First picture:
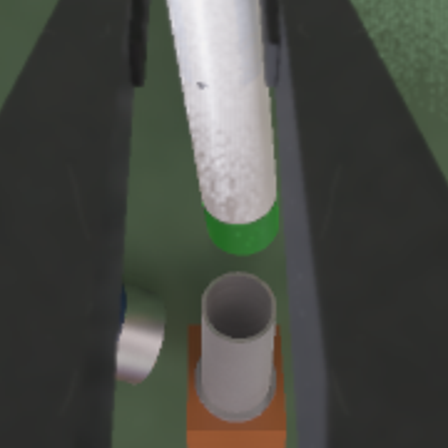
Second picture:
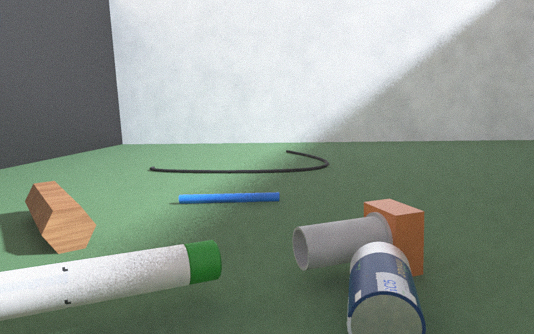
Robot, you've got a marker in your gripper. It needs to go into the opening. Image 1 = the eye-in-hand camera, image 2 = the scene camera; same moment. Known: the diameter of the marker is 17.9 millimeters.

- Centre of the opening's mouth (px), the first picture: (238, 306)
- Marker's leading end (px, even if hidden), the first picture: (243, 224)
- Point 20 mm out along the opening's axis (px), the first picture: (240, 266)
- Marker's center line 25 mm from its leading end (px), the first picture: (235, 164)
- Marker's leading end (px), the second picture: (216, 259)
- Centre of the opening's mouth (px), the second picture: (300, 248)
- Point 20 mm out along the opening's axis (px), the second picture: (261, 254)
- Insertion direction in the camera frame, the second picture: [0.95, -0.09, 0.30]
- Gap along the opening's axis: 0.041 m
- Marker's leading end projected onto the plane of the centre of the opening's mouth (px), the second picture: (300, 246)
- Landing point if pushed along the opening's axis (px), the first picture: (239, 310)
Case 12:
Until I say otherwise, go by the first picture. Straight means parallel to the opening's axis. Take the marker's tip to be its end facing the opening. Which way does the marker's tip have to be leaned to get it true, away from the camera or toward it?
Toward
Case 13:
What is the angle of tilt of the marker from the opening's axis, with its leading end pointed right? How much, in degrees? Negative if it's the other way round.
5
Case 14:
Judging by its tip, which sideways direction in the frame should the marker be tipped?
Left
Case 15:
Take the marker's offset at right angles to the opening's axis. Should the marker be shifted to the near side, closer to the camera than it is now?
No
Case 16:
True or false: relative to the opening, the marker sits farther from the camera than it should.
False
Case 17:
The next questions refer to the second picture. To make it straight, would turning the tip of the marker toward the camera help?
Yes
